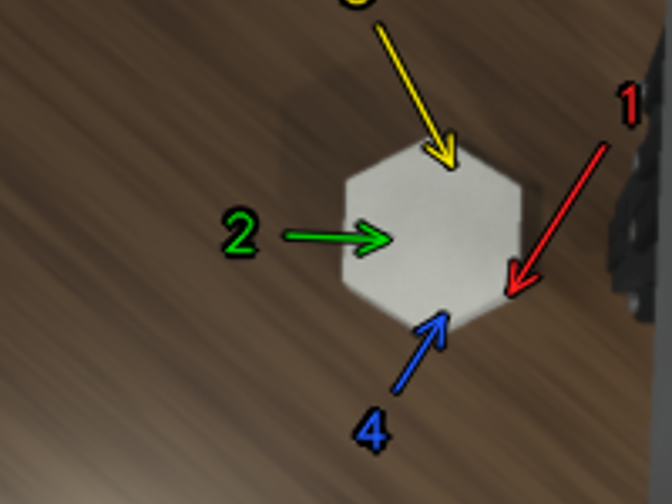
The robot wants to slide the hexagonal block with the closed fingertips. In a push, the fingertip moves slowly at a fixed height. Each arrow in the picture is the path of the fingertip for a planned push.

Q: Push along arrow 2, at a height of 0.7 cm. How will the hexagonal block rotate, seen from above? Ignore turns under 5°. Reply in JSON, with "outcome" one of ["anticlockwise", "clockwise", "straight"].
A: {"outcome": "straight"}

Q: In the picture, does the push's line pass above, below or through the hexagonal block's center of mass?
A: Through it

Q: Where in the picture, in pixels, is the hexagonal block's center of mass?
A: (433, 240)

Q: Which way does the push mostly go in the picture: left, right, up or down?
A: right

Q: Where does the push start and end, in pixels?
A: From (286, 235) to (386, 239)
